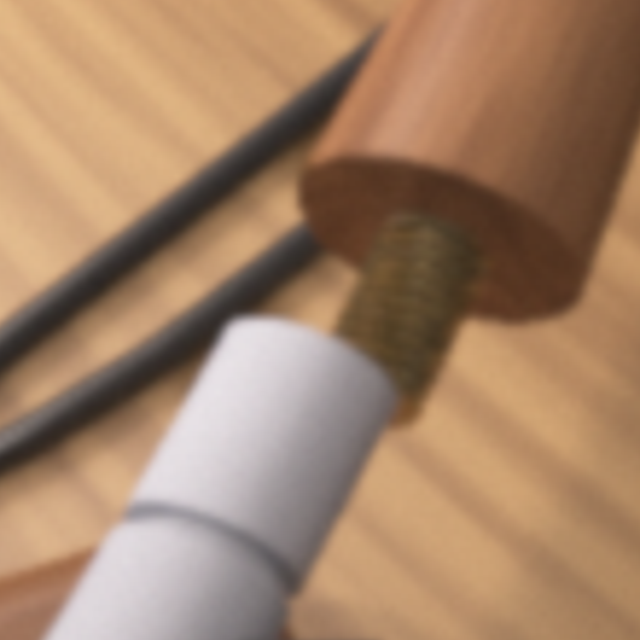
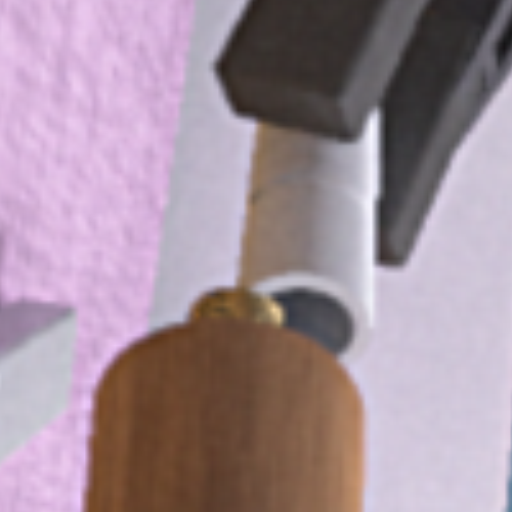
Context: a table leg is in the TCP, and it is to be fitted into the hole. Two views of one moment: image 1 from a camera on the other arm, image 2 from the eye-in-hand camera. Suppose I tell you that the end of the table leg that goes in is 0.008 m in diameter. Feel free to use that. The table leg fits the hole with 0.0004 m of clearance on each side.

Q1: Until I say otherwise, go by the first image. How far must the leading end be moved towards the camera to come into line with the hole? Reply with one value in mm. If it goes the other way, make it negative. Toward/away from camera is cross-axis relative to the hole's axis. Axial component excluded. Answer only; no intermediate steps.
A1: 4.3

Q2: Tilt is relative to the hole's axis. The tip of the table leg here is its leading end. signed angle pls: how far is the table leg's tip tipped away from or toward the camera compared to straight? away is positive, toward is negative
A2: +2°

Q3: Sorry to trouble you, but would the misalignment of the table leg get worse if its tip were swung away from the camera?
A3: Yes

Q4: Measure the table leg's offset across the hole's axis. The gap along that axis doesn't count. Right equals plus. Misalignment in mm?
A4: 3.7 mm

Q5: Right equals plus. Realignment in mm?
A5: -3.7 mm
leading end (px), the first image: [362, 400]
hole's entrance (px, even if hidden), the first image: [310, 371]
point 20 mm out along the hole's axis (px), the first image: [431, 138]
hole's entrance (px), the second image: [301, 327]
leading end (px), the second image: [234, 320]
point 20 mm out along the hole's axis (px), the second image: [290, 482]
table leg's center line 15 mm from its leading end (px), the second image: [227, 433]
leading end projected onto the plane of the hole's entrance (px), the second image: [235, 308]
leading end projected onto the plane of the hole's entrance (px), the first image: [352, 420]

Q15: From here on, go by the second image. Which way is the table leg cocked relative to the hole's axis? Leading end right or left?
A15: left

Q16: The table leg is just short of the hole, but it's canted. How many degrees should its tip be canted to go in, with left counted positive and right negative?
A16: -2°
